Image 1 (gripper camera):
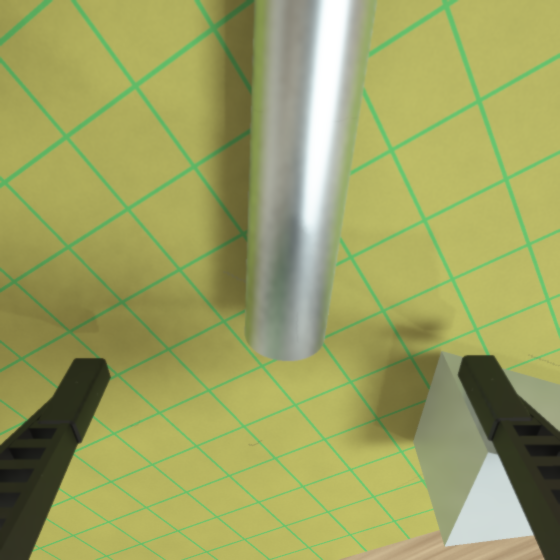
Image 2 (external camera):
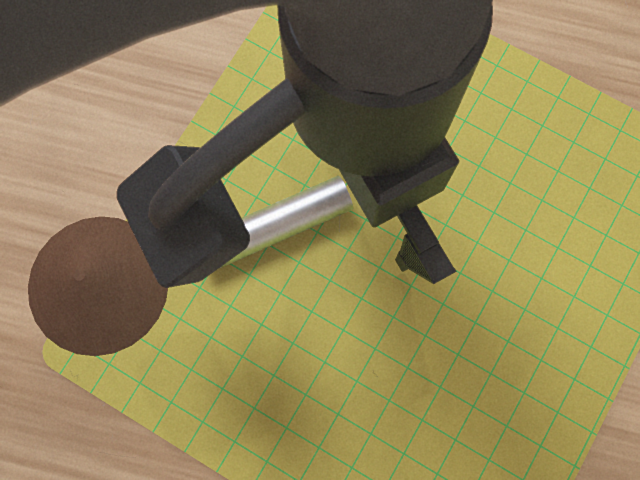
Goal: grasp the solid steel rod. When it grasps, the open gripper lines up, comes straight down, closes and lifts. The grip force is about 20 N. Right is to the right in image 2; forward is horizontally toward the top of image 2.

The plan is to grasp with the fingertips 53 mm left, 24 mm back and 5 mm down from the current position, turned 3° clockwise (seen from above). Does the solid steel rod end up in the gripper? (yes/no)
yes
